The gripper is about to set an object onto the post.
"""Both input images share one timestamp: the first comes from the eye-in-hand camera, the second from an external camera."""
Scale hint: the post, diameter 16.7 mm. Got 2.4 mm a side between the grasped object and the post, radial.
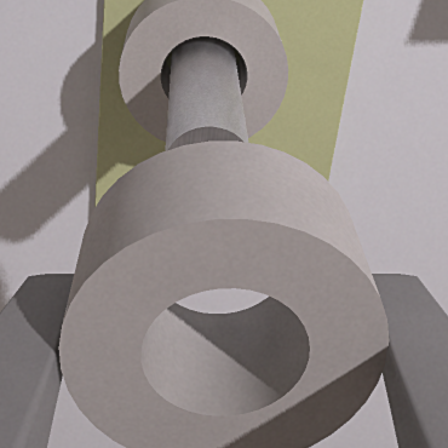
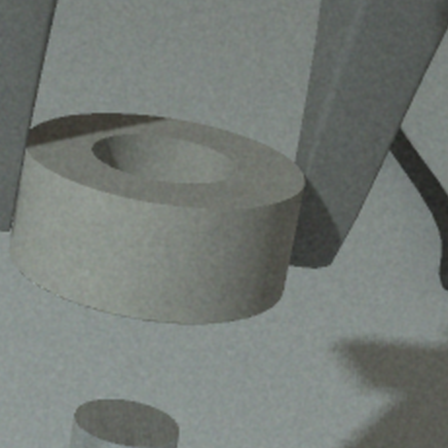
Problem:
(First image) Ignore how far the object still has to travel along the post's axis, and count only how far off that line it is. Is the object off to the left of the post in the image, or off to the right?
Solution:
It's off to the right.
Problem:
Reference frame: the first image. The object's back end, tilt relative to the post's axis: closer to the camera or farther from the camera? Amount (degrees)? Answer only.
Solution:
0°
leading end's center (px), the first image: [220, 259]
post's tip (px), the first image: [208, 165]
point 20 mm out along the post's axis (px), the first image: [211, 233]
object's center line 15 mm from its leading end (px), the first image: [224, 337]
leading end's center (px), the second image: [145, 268]
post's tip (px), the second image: [126, 422]
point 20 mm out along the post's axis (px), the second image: [146, 305]
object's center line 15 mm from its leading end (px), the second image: [160, 175]
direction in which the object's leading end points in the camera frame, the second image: [-0.10, 0.92, 0.38]
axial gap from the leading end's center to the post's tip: 26.1 mm
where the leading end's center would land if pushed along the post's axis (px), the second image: [119, 422]
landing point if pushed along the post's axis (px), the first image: [214, 164]
